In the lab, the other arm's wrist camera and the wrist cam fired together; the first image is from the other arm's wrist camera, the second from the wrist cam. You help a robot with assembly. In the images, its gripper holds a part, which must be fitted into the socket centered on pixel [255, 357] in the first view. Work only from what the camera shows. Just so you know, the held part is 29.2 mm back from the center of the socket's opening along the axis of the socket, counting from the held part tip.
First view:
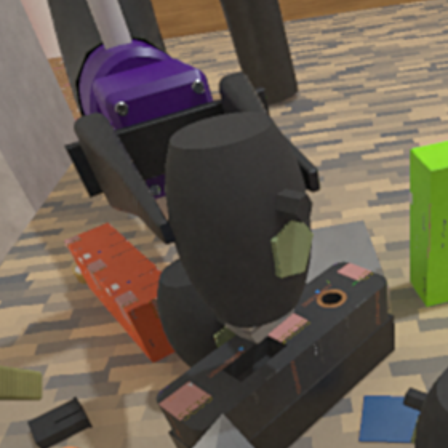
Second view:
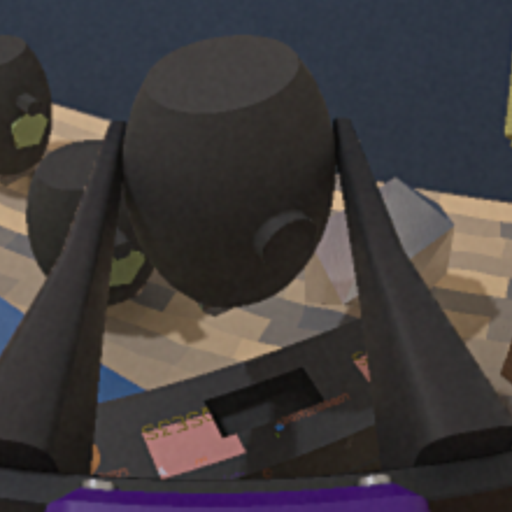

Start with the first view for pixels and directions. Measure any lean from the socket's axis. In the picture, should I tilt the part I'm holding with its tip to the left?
No
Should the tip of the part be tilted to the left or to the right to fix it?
The tip should be tilted to the right.
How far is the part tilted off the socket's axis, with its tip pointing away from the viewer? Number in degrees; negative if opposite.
-2
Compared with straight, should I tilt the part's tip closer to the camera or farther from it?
Farther from the camera.
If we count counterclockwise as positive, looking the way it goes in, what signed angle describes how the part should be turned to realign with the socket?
-7°
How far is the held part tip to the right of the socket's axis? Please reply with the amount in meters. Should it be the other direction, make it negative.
+0.0085
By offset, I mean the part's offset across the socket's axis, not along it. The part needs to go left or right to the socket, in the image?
Left
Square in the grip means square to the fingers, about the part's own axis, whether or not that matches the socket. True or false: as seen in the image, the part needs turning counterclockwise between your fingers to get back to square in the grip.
False
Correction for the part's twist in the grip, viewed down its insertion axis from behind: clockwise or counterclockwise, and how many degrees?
Clockwise 29°
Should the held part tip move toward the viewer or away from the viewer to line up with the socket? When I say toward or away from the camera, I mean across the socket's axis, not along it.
away
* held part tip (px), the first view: (266, 324)
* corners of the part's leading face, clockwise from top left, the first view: (239, 336), (274, 307), (292, 314), (257, 343)
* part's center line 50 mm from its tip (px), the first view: (238, 200)
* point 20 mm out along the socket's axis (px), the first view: (244, 323)
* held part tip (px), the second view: (242, 288)
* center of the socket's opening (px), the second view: (264, 401)
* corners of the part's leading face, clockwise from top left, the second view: (197, 293), (268, 261), (287, 283), (214, 317)
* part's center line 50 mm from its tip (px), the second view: (229, 148)
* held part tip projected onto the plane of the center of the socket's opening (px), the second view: (244, 351)
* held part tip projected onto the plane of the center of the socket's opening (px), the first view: (280, 376)
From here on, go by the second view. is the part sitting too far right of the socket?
no
